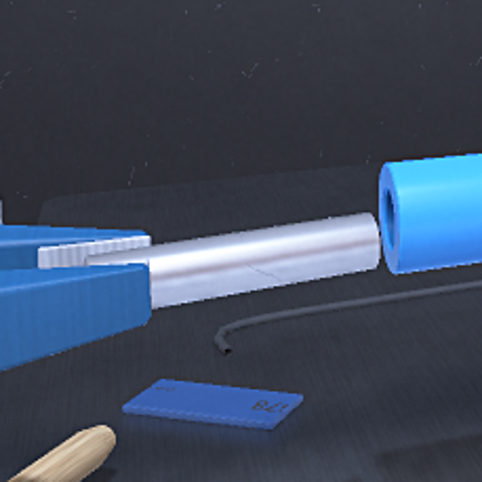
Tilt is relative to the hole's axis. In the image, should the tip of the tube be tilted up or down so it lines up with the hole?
down

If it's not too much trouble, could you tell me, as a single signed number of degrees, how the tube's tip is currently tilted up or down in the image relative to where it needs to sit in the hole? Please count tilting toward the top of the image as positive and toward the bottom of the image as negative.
+2°

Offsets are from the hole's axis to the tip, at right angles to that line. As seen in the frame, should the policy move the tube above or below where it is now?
Above

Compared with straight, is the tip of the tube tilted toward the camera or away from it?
The tip is tilted 9° away from the camera.

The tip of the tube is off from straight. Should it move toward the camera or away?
toward

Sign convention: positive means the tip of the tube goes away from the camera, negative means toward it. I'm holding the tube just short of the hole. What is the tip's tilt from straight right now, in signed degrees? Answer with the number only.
9
